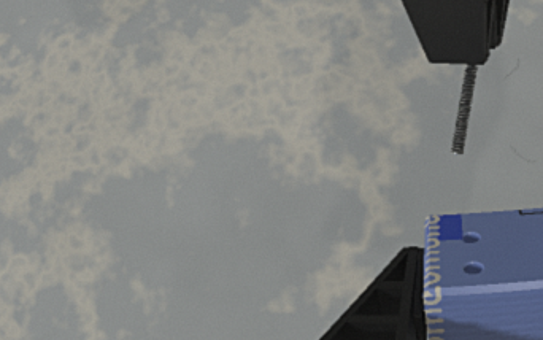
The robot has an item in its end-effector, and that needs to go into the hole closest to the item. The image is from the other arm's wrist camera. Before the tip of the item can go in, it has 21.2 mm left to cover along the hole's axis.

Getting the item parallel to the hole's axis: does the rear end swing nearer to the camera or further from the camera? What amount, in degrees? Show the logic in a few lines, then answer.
If it were straight, the item would be seen about 63° from end-on
It's seen about 77° from end-on
Its rear end leans 77 - 63 = 14° further from the camera, so its tip points nearer to the camera
Final answer: Nearer, 14 degrees
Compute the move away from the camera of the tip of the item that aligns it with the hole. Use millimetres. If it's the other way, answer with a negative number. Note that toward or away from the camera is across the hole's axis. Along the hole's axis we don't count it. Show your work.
Tip at (456, 153), hole at (470, 237)
Gap along the axis ≈ 21.2 mm
Pushed straight in, it lands at (462, 235)
Its miss has a component of 2.2 px further from the camera
Scale that way ≈ 2.4 px/mm
Offset = 2.2 / 2.4 = 0.9 mm
Final answer: -0.9
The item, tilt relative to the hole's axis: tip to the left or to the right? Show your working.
Tip at (456, 153)
10 mm back along its center line: (464, 108)
If it were straight, that would be at (454, 110)
The difference has a component of 10.6 px to the right
At about 4.76 px/mm, that's 10.6 / 4.76 = 2.2 mm
Its rear end leans asin(2.2 / 10) = 13° that way, so its tip points to the left
Final answer: Left
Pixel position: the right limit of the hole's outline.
(479, 236)
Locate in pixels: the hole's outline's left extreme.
(461, 238)
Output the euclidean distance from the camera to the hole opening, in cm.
16.0 cm
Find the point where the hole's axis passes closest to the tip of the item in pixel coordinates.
(465, 154)
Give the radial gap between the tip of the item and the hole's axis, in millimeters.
2.0 mm
